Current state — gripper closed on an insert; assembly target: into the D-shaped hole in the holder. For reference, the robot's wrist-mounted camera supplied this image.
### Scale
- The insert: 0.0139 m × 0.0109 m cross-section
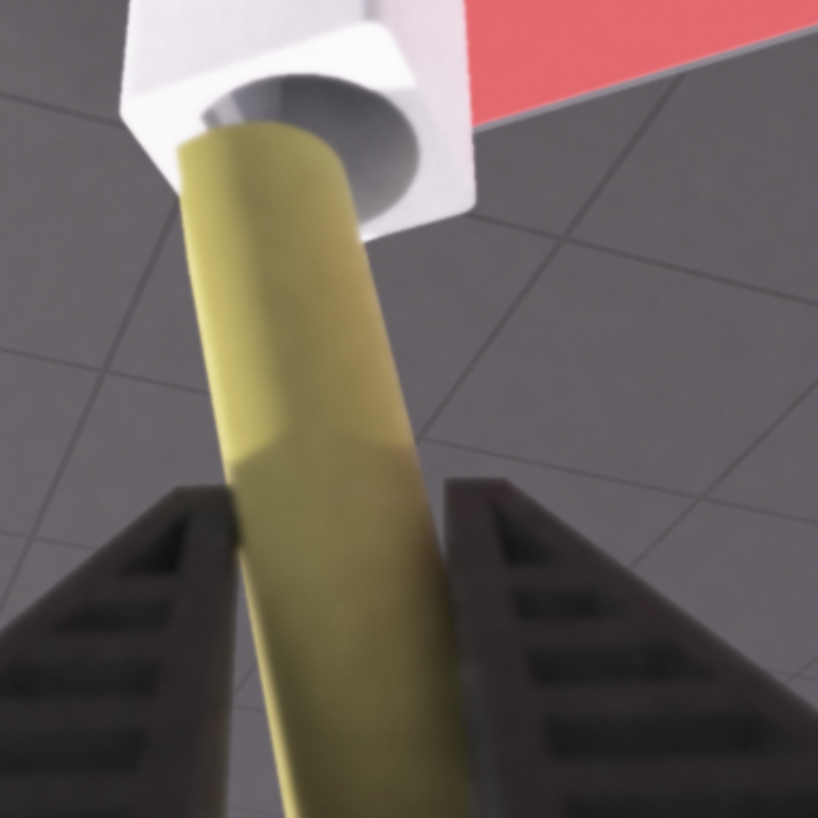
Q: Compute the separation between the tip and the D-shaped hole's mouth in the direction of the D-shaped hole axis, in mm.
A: 2.8 mm
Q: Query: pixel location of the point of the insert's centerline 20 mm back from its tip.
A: [293, 447]
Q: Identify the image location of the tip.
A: [242, 200]
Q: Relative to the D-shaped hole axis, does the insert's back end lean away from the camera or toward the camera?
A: Toward
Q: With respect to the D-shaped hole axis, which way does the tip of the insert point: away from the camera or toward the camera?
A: Away
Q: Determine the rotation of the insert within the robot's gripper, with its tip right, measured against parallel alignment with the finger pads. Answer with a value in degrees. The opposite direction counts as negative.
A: -9
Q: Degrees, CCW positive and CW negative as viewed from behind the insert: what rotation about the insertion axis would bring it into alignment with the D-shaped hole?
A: 22°
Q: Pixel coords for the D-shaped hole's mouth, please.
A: [303, 158]
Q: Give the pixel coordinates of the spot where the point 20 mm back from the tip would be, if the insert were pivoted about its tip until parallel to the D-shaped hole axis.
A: [232, 455]
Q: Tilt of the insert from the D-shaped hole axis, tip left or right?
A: Left
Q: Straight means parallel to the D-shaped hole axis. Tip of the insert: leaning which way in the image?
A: Left
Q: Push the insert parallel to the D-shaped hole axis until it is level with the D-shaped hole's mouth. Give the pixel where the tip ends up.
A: [243, 169]
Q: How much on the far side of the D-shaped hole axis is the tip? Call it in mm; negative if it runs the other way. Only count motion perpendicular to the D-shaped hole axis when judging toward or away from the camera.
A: +1.2
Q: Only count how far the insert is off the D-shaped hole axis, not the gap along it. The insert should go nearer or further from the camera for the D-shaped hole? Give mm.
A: Nearer, 1.2 mm.
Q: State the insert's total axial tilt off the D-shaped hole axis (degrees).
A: 10°
